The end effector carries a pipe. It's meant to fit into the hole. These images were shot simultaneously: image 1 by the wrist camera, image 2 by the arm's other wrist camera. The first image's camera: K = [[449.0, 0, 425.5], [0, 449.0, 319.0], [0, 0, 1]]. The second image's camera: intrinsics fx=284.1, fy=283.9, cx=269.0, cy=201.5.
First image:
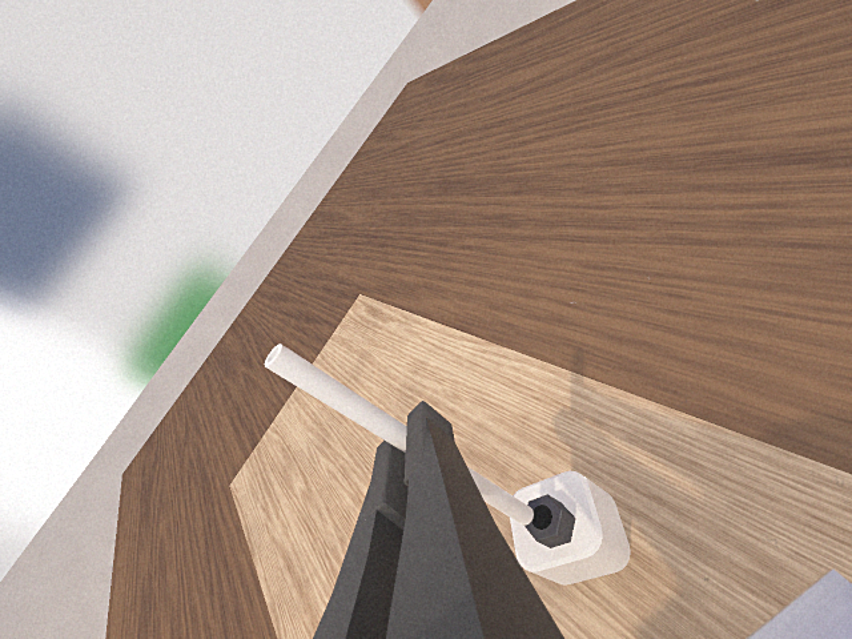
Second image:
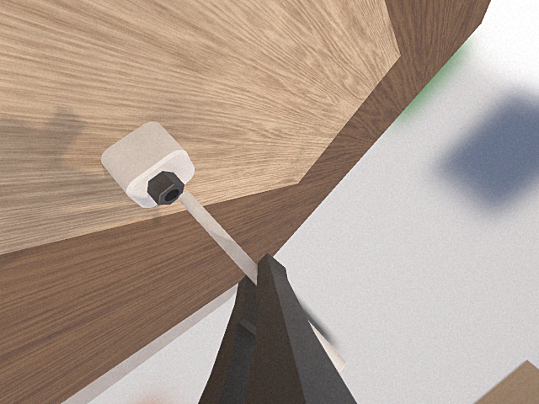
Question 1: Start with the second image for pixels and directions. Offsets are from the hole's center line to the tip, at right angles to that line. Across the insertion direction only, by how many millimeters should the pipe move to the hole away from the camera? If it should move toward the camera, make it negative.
-0.9 mm
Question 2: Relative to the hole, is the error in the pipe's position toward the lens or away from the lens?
Away from the lens
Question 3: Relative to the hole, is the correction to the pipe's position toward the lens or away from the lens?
Toward the lens
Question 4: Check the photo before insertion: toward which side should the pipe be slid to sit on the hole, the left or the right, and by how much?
The left, 4.4 mm
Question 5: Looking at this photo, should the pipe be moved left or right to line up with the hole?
It should be moved left.
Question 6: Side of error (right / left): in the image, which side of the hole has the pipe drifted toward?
Right
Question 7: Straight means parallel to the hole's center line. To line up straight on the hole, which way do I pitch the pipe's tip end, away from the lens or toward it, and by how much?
Away from the lens, 5°
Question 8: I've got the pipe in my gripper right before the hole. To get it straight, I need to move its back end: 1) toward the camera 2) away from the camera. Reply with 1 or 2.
1
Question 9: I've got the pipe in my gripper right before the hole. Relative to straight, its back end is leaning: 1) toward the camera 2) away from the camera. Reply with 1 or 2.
2
